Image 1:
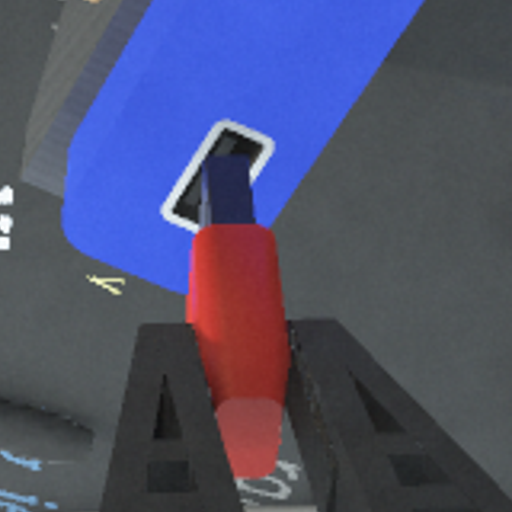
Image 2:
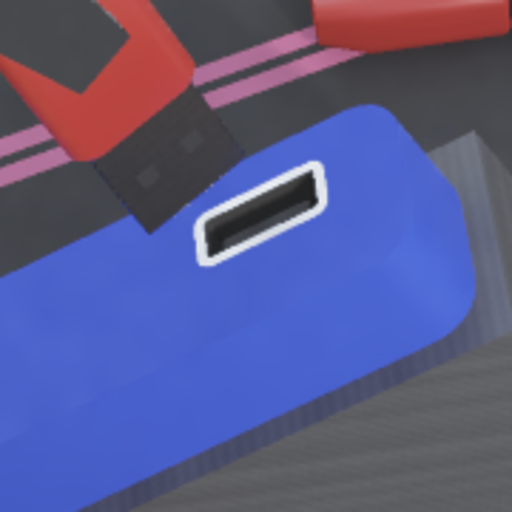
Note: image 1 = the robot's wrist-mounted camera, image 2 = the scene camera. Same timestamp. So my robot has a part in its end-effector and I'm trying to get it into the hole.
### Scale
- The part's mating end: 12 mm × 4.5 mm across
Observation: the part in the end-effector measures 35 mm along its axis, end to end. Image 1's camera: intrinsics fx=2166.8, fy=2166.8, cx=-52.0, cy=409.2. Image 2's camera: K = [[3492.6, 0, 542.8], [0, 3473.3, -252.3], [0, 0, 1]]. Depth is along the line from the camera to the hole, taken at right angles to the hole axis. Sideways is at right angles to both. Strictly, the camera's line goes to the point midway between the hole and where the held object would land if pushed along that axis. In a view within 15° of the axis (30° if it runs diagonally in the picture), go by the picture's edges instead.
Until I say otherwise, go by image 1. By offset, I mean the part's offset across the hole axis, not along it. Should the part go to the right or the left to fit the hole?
It should go to the left.
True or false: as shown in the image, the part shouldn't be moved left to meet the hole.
False
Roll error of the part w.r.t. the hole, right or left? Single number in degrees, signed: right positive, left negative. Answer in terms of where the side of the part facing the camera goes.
-25
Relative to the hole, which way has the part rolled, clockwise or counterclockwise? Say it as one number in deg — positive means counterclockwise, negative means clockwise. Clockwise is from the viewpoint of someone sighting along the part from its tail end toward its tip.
25
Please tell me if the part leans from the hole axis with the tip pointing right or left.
Left
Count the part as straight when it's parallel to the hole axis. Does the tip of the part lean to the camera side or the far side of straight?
It leans to the camera side, by 5°.
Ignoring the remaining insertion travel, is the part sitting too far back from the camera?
No.
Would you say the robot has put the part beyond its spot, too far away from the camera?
No
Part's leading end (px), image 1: (222, 198)
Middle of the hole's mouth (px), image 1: (217, 179)
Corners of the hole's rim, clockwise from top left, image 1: (223, 126), (266, 144), (210, 229), (169, 212)
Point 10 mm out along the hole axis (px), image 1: (216, 234)
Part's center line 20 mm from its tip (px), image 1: (235, 330)
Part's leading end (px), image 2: (190, 187)
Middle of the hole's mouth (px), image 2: (260, 214)
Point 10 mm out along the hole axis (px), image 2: (208, 156)
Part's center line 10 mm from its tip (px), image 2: (138, 119)
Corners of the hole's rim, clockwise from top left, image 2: (203, 221), (313, 168), (319, 206), (207, 259)
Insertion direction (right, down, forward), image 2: [0.45, 0.64, 0.62]
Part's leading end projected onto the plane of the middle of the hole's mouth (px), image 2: (233, 234)
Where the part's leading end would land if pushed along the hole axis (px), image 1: (223, 154)
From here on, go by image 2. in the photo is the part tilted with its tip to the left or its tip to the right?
left
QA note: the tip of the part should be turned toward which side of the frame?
Right
